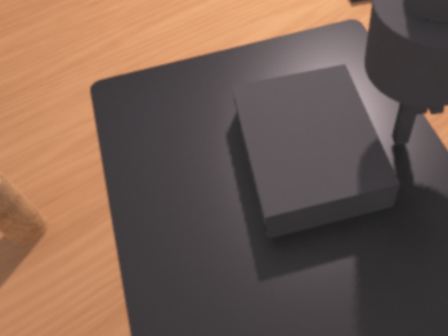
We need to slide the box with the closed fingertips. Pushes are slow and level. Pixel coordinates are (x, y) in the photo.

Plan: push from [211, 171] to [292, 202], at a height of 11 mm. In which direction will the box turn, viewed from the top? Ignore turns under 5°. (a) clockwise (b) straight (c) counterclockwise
c

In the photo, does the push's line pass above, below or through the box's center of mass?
Below it

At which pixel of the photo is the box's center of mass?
[309, 144]
